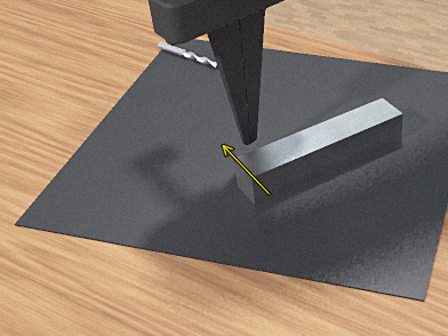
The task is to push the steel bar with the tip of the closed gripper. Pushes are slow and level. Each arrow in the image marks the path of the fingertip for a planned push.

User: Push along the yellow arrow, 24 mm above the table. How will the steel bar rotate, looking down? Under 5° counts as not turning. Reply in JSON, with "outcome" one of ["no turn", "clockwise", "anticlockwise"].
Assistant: {"outcome": "clockwise"}
